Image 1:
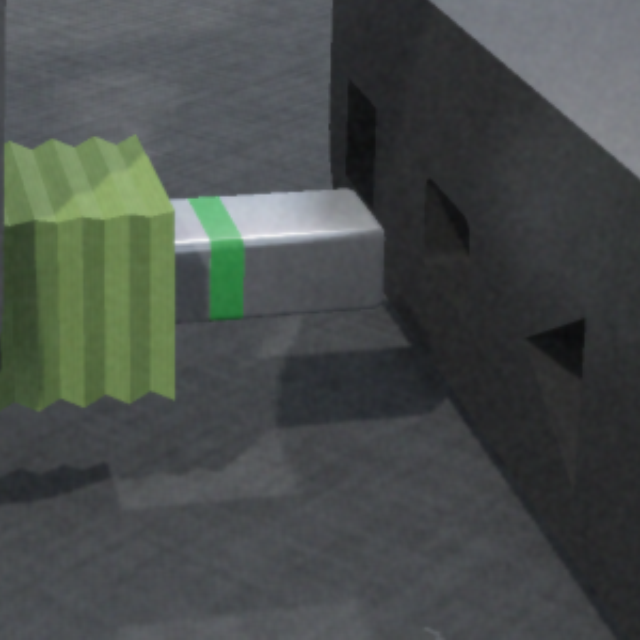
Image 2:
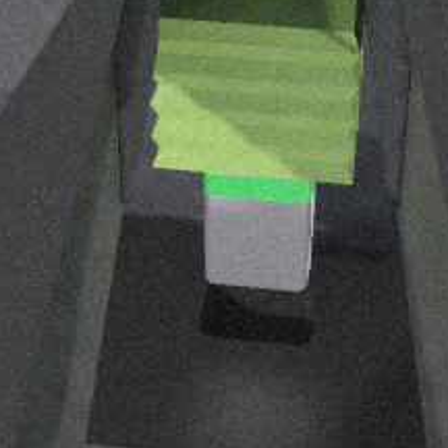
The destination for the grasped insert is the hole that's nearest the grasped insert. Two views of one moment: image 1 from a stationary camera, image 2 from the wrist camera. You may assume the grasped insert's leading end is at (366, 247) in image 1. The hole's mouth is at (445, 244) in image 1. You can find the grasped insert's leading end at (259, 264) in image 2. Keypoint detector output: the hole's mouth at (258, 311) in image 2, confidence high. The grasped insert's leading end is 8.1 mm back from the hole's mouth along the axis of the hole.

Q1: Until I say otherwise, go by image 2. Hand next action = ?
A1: It's lined up and straight, so guide it straight in.
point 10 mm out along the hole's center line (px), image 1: (348, 251)
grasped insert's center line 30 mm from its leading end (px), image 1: (63, 268)
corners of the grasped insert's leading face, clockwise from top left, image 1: (352, 188), (384, 231), (382, 308), (349, 262)
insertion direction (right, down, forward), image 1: [0.98, -0.05, 0.21]
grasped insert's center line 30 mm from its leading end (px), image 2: (263, 62)
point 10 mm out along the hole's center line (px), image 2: (259, 251)
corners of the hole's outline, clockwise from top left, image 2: (209, 278), (317, 289), (311, 346), (196, 335)
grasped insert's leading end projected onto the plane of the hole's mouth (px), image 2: (258, 313)
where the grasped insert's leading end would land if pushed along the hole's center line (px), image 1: (445, 241)
